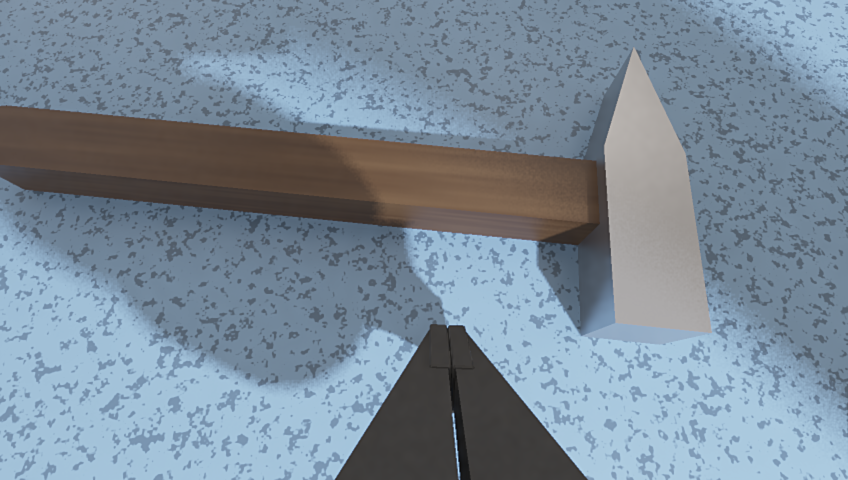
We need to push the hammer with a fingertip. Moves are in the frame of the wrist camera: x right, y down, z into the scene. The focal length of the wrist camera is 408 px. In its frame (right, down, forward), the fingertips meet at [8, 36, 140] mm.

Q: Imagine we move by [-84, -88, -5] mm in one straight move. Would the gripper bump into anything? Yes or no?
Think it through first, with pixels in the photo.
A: Path of the gripper's tip: [446, 344] to [194, 82]
Height above the table: 10 mm to 46 mm
Nothing is in the way.
Answer: No

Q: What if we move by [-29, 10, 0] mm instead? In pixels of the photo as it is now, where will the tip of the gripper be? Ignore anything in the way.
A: [361, 374]

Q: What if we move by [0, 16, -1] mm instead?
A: [446, 391]

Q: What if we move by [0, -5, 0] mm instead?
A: [446, 330]

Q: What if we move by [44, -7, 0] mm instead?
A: [574, 324]

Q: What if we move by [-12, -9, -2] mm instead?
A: [411, 320]
